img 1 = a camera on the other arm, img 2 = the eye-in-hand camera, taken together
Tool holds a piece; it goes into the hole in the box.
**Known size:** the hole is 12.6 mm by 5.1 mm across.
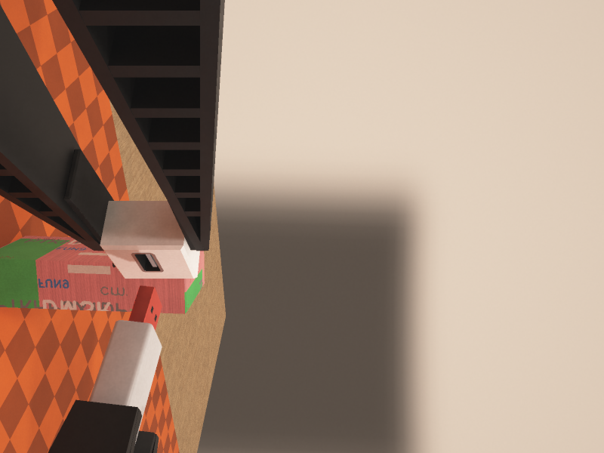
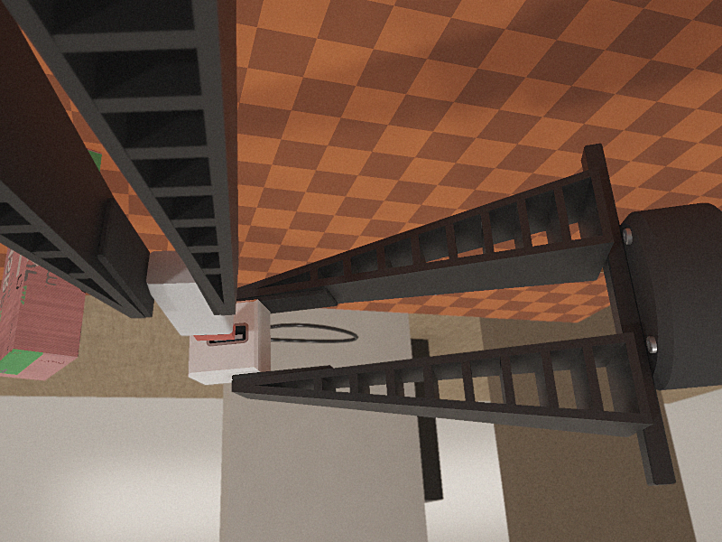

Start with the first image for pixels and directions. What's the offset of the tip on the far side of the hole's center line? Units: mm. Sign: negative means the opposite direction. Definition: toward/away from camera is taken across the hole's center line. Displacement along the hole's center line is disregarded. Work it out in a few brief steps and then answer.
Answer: The first image: tip at (151, 295), hole at (147, 262)
The second image: tip at (216, 333), hole at (227, 334)
Let g be the gap along the axis, d the offset away from the first image's camera, and s the offset to the right in the first image
s ≈ 2.4 mm
In the first image it looks 9.5 mm out along the axis: 0.92 g + 0.4 d = 9.5
In the second image it looks 2.9 mm out along the axis: 0.42 g + 0.84 d - 0.34 s = 2.9
Solving: g = 10.7 mm, d = -0.9 mm
So: -0.9
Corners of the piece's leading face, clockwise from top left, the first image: (139, 284), (155, 286), (162, 306), (148, 304)
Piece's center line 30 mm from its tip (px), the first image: (120, 395)
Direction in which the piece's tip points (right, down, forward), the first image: [0.11, -0.80, 0.59]
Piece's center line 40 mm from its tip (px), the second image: (182, 277)
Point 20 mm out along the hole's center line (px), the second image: (204, 318)
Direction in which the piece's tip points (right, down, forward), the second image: [0.02, 0.45, 0.89]
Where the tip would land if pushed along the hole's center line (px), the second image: (227, 341)
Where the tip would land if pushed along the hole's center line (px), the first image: (156, 262)

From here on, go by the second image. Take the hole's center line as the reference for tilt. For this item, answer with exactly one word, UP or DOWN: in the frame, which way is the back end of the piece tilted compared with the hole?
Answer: UP

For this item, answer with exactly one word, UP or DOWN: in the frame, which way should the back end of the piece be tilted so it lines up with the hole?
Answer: DOWN

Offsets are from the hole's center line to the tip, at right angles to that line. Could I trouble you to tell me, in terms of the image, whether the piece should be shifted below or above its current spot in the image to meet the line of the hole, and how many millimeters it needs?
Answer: Above, 2.5 mm

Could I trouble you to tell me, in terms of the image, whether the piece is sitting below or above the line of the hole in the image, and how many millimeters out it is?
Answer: Below, 2.5 mm
